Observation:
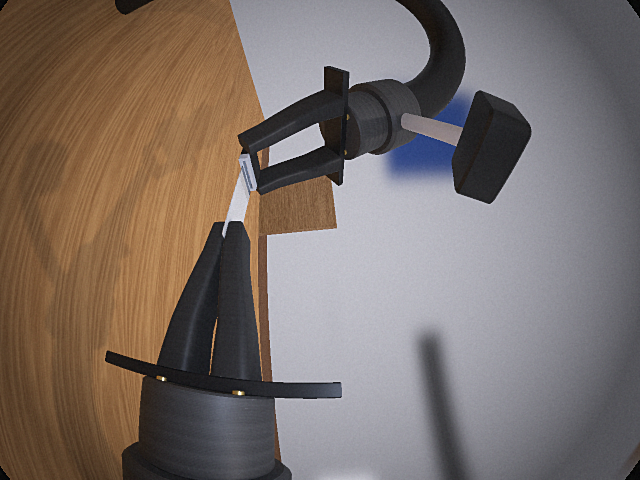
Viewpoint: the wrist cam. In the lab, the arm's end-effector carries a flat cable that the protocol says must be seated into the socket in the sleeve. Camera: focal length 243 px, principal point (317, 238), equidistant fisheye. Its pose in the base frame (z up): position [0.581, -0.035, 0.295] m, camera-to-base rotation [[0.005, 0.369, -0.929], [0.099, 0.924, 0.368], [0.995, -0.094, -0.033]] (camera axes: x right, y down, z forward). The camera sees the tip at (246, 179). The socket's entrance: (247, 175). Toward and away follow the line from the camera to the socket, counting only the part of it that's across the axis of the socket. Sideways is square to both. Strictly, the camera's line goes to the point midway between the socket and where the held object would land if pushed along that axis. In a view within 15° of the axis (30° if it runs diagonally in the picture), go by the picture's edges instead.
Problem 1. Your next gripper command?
It's lined up and straight, so slide it straight in.

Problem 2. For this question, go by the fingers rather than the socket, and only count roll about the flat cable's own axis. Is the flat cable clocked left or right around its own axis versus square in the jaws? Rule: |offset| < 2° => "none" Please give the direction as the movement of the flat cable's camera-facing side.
none

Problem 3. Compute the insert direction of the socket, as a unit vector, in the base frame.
[-0.84, -0.54, 0.04]

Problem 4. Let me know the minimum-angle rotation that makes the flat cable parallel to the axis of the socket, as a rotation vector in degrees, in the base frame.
[0, 0, 0]

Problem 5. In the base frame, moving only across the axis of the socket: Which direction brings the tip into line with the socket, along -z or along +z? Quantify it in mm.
0.0 mm

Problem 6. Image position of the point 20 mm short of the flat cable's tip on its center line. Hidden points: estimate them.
(240, 201)

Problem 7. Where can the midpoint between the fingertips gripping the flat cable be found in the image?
(232, 233)

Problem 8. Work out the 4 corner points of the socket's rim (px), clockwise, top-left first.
(242, 161), (245, 160), (252, 188), (250, 188)

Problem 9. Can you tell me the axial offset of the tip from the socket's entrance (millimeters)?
4.3

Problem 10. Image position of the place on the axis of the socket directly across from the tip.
(246, 179)

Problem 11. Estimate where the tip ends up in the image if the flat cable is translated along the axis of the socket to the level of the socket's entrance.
(247, 175)
